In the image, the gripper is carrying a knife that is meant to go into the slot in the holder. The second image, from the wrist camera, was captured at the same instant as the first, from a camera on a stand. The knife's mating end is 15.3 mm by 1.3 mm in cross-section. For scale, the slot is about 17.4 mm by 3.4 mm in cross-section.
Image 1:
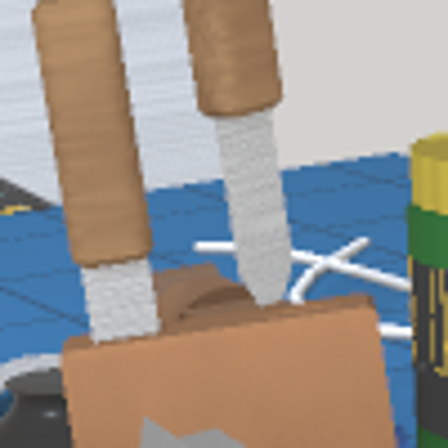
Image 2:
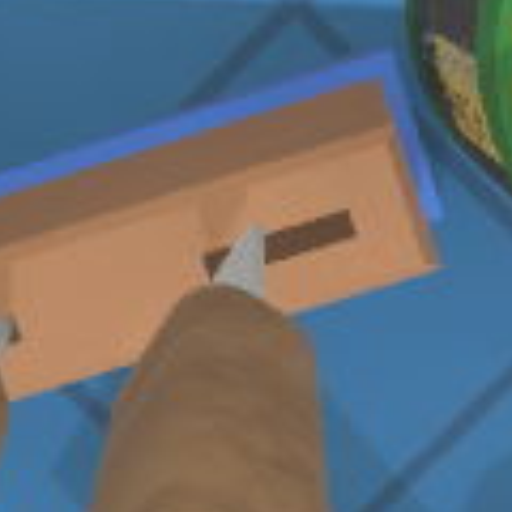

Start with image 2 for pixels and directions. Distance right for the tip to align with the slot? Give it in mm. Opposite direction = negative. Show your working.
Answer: Tip at (224, 266), slot at (278, 245)
Gap along the axis ≈ 2.5 mm
Pushed straight in, it lands at (224, 260)
Its miss has a component of 54.6 px left
Scale that way ≈ 8.86 px/mm
Offset = 54.6 / 8.86 = 6.2 mm
So: 6.2
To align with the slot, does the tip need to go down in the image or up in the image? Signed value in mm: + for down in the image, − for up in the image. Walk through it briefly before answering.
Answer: Tip at (224, 266), slot at (278, 245)
Gap along the axis ≈ 2.5 mm
Pushed straight in, it lands at (224, 260)
Its miss has a component of 15.2 px down in the image
Scale that way ≈ 8.59 px/mm
Offset = 15.2 / 8.59 = 1.8 mm
So: -1.8
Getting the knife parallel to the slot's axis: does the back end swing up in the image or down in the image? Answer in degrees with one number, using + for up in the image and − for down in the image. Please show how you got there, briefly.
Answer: Tip at (224, 266)
50 mm back along its center line: (212, 404)
If it were straight, that would be at (216, 416)
The difference has a component of 11.6 px up in the image
At about 10.97 px/mm, that's 11.6 / 10.97 = 1.1 mm
Its back end leans asin(1.1 / 50) = 1° that way, so its tip points down in the image
So: -1
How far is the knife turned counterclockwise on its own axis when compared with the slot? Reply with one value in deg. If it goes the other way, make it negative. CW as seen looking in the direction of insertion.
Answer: 40
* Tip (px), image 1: (271, 302)
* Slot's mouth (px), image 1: (301, 309)
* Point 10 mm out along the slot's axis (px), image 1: (294, 266)
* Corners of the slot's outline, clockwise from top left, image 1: (262, 313), (339, 301), (339, 305), (263, 316)
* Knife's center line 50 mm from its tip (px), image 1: (238, 85)
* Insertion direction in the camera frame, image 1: [0.16, 0.97, 0.21]
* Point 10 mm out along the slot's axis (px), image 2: (280, 268)
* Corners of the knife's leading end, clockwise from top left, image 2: (237, 240), (241, 243), (211, 291), (206, 289)
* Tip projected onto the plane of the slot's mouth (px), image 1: (273, 313)
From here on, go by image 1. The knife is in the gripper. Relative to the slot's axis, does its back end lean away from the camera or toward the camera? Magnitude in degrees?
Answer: Away, 1°
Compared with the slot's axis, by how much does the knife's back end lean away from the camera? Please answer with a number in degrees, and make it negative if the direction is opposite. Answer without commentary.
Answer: 1
